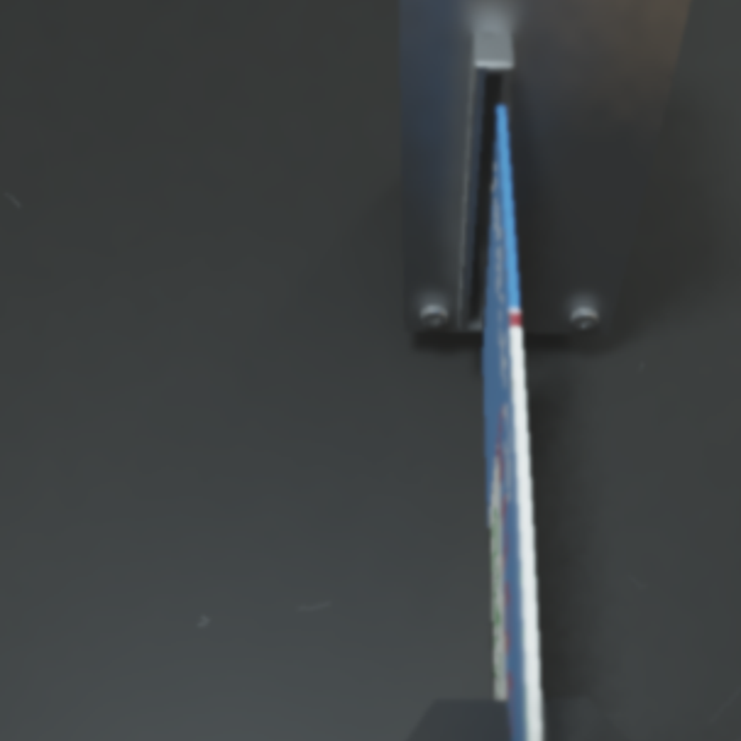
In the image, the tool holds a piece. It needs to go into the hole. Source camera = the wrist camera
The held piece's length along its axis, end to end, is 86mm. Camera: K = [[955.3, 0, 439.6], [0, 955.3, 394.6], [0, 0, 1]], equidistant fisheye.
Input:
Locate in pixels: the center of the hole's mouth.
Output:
(483, 218)
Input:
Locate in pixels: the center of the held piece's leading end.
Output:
(492, 247)
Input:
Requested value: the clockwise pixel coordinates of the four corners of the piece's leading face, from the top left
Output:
(497, 113), (504, 113), (488, 350), (483, 350)
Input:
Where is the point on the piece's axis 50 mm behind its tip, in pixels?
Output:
(505, 564)
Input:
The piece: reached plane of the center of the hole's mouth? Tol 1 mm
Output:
No
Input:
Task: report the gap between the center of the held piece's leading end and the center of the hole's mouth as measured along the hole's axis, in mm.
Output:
6.8 mm
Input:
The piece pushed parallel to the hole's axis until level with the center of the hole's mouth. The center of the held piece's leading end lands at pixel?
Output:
(491, 215)
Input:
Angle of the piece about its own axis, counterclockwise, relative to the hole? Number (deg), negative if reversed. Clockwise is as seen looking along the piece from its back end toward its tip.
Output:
1
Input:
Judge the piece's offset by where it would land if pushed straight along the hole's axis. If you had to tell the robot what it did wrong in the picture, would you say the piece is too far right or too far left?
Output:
I'd say it's too far right.
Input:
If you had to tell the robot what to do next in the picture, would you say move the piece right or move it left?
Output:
I'd say move it left.
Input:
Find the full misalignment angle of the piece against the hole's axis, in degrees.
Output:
0°
